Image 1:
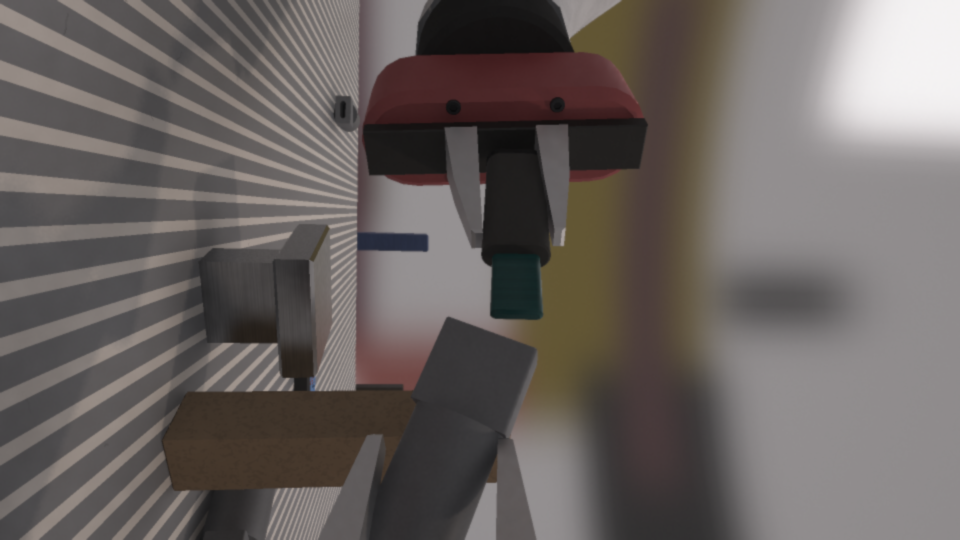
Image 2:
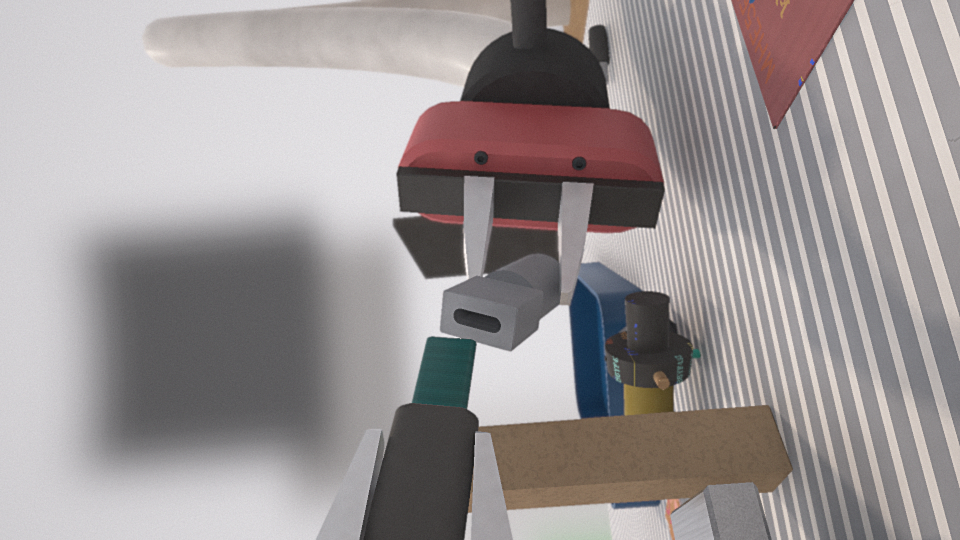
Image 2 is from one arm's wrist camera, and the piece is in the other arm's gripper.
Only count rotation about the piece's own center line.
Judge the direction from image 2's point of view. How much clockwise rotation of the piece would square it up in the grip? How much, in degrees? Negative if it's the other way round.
-3
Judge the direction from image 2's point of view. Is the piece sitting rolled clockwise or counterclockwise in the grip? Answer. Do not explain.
Clockwise
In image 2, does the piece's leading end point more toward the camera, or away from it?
Toward
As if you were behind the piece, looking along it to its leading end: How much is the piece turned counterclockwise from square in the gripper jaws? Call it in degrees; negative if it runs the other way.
3
